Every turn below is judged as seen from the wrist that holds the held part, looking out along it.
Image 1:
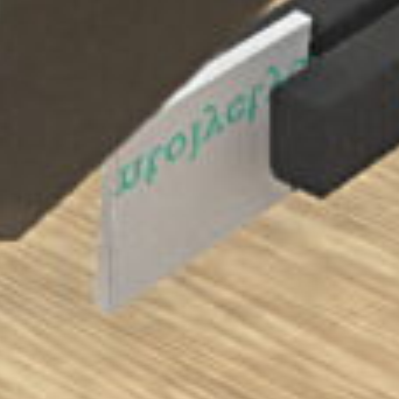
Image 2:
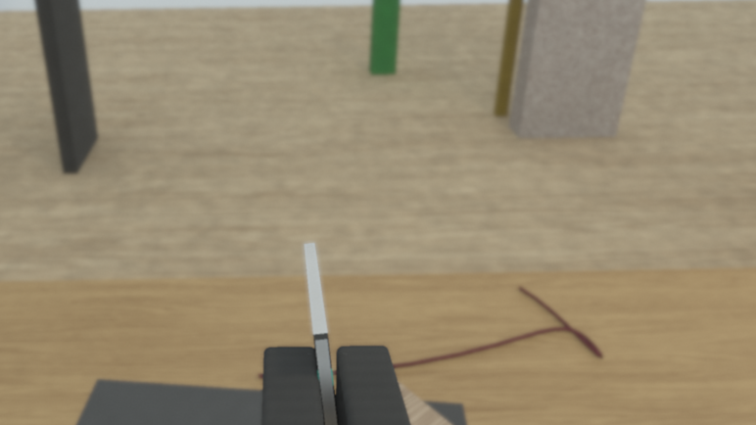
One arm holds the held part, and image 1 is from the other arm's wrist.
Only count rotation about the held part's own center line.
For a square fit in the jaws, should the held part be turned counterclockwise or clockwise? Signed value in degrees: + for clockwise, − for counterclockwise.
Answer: 6
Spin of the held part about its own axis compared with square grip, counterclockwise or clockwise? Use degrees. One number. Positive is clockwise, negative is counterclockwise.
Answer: -6
